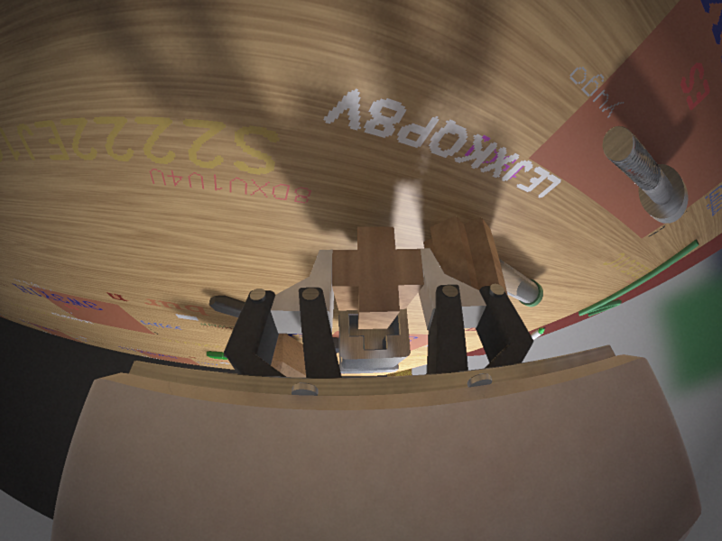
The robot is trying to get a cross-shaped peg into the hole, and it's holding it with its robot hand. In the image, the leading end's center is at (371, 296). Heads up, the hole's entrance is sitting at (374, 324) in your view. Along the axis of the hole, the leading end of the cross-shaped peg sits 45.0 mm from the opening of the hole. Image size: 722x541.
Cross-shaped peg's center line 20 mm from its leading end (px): (374, 282)
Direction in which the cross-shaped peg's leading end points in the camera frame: [-0.02, 0.34, 0.94]
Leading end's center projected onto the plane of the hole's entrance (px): (365, 323)
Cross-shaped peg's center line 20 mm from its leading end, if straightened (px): (376, 276)
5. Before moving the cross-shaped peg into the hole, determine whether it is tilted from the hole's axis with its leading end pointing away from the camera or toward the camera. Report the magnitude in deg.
Away, 6°
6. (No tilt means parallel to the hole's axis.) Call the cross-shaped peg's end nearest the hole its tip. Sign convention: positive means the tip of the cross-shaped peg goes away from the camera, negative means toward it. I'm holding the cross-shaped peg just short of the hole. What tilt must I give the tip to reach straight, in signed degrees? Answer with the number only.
-6
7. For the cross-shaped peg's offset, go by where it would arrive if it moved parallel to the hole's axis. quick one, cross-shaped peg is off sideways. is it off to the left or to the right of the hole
to the left
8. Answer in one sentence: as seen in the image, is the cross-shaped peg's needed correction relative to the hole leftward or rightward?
Its needed correction is rightward.
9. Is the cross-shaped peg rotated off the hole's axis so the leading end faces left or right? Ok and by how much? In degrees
0°
